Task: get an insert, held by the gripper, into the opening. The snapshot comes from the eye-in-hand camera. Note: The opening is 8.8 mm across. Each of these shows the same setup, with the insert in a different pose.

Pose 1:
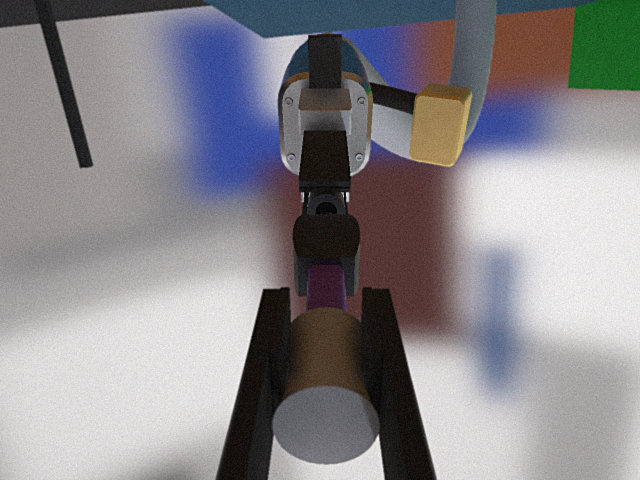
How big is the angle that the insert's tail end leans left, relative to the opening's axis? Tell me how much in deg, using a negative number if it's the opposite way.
0
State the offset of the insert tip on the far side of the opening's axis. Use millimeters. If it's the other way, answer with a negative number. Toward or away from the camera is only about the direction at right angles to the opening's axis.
0
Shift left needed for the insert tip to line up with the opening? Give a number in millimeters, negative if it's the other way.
0
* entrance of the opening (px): [326, 212]
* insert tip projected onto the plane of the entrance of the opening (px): [326, 212]
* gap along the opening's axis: 9 mm

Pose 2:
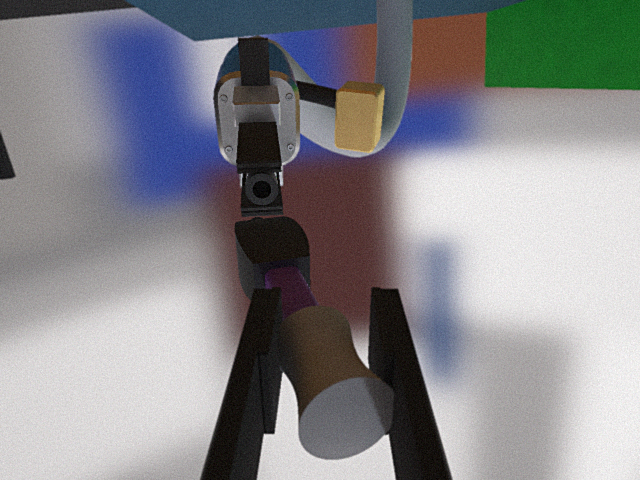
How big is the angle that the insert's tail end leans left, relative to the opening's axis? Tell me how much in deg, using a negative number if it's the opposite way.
-10
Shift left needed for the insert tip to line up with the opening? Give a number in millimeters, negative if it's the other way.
-2
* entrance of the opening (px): [261, 189]
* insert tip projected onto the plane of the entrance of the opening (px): [257, 189]
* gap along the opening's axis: 45 mm

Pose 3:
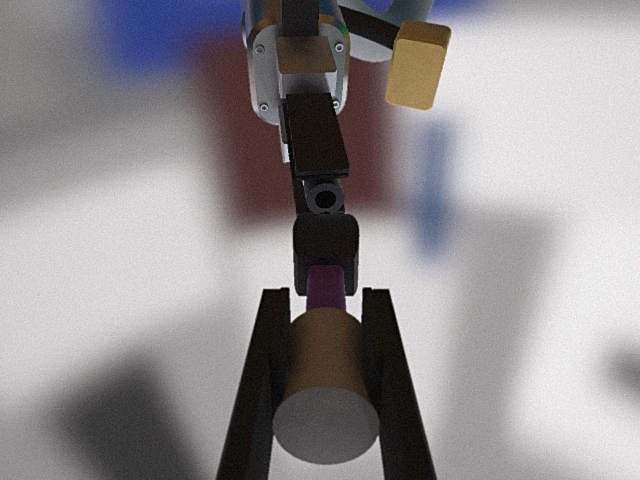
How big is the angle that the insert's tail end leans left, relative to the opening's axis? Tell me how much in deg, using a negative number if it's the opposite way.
5
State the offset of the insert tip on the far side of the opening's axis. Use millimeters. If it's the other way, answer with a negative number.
1
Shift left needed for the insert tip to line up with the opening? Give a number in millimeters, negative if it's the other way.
-2
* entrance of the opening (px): [325, 199]
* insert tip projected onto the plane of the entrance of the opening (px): [321, 202]
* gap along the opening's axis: 12 mm

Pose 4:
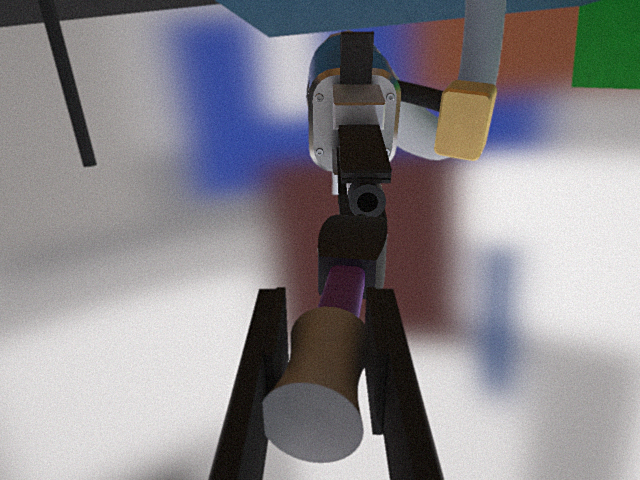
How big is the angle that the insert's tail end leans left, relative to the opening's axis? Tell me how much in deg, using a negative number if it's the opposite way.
9
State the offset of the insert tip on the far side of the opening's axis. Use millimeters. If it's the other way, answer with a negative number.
1
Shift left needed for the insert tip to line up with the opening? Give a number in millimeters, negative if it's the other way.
-4
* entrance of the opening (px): [367, 202]
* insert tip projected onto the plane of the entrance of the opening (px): [357, 206]
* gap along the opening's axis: 19 mm

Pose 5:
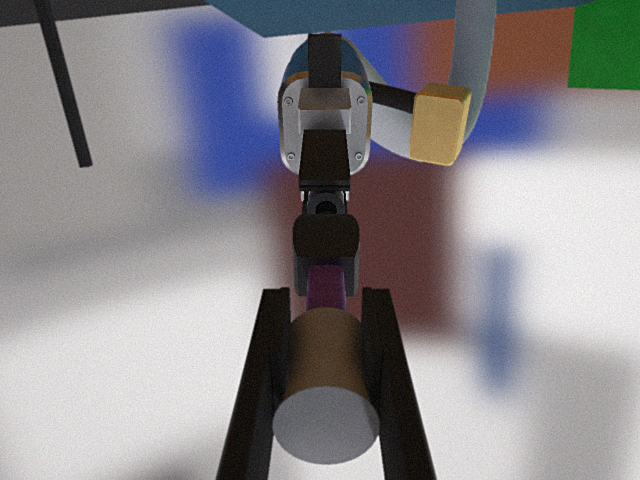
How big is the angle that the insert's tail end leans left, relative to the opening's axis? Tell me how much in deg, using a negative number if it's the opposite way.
0
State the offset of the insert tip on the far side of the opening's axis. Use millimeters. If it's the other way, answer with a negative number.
0
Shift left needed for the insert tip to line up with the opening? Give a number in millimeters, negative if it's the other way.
0
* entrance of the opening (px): [325, 210]
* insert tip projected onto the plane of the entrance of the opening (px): [325, 210]
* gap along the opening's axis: 10 mm

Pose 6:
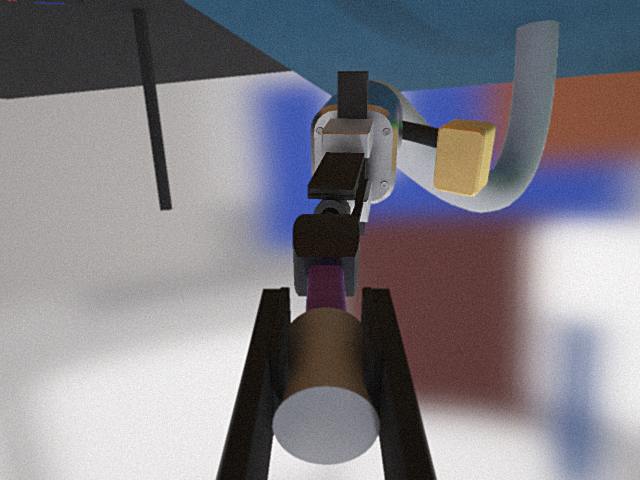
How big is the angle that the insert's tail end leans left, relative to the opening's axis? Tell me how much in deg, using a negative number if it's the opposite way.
-9
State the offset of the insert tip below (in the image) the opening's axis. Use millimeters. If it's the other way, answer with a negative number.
-5
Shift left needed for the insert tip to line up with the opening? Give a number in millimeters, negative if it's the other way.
2
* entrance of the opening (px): [330, 217]
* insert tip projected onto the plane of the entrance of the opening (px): [334, 206]
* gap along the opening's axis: 24 mm

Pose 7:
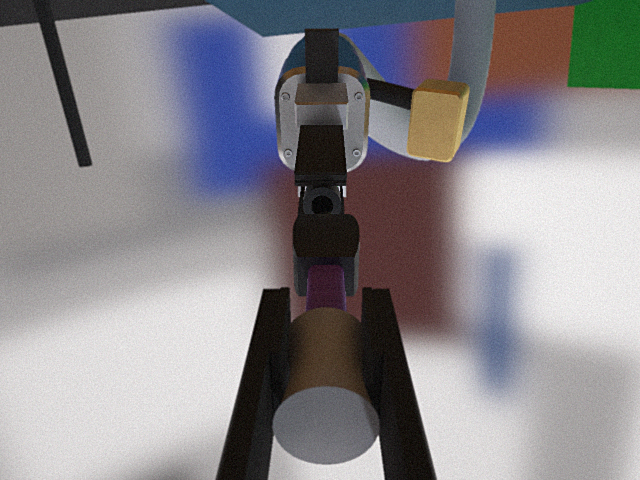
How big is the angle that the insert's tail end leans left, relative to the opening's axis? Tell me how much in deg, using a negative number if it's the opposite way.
0
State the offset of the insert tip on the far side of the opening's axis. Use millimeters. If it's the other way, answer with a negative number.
2
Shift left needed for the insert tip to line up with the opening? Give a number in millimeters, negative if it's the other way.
2
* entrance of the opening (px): [322, 205]
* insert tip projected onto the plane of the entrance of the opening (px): [325, 211]
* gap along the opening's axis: 9 mm

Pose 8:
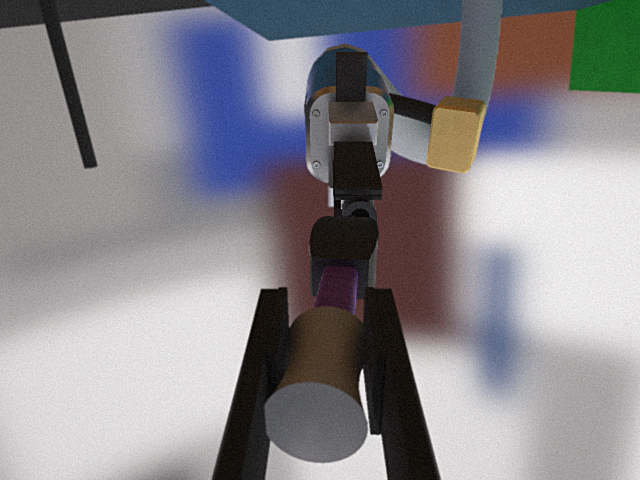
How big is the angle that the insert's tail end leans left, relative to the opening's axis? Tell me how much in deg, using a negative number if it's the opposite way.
6
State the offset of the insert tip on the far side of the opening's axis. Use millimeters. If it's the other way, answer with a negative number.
-9
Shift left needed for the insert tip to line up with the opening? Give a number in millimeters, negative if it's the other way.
-5
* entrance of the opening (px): [359, 217]
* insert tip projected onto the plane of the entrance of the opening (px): [346, 200]
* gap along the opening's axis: 27 mm
